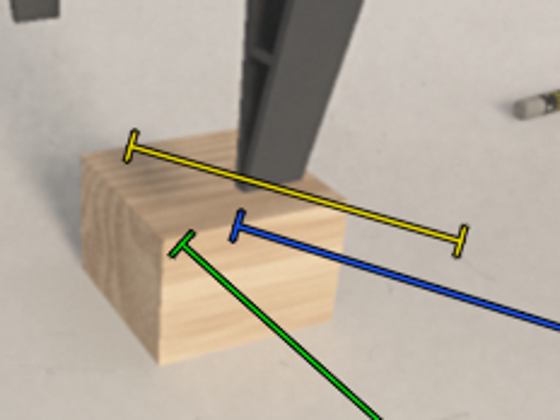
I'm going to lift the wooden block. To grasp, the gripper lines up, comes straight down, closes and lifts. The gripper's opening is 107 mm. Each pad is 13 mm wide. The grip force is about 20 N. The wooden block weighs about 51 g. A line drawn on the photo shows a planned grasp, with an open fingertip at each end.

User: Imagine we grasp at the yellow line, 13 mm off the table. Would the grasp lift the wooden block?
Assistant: No
